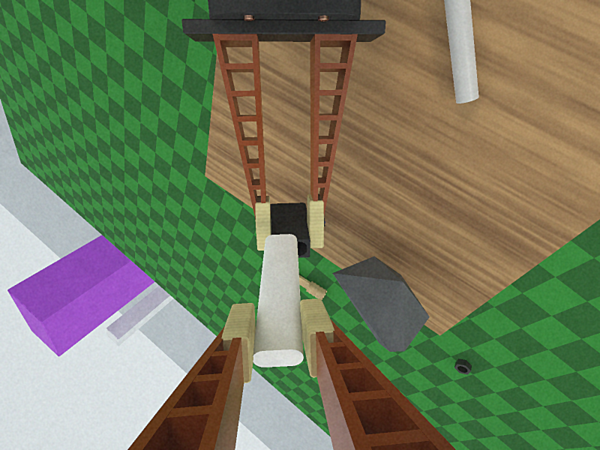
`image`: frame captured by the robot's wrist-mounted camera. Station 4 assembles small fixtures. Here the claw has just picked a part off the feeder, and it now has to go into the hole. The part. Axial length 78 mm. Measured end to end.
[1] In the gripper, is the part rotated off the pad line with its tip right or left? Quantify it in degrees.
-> right, 3°
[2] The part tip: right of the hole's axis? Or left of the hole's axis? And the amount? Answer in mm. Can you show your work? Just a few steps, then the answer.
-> Tip at (281, 241), hole at (291, 249)
Gap along the axis ≈ 9.2 mm
Pushed straight in, it lands at (280, 232)
Its miss has a component of 9.0 px left
Scale that way ≈ 1.69 px/mm
Offset = 9.0 / 1.69 = 5.3 mm
So: left, 5.3 mm
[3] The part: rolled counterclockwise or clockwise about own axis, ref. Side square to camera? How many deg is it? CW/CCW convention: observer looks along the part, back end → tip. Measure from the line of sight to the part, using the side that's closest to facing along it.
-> counterclockwise, 5°
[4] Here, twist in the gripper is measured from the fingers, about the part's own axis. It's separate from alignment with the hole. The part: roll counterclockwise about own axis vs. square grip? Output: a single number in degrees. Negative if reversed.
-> 2
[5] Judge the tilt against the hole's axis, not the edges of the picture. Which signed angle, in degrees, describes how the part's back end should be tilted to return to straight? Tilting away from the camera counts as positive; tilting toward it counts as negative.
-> +3°
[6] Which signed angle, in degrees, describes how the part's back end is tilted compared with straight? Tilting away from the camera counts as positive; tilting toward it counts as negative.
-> -3°
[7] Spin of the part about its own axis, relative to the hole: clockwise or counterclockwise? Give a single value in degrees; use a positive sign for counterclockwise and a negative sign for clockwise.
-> 2
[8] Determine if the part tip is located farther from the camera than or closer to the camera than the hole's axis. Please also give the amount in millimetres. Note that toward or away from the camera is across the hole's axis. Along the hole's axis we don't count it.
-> closer, 13.2 mm
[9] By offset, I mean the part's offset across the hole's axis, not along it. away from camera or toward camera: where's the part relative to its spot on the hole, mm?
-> toward camera, 13.2 mm
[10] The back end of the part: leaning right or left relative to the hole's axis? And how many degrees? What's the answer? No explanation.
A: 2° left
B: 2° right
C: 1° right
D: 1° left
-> A
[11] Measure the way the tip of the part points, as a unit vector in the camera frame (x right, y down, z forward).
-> [-0.04, -0.48, 0.88]
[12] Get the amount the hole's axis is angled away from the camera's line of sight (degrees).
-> 37°
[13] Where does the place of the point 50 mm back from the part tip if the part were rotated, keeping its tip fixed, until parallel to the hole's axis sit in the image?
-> (284, 307)
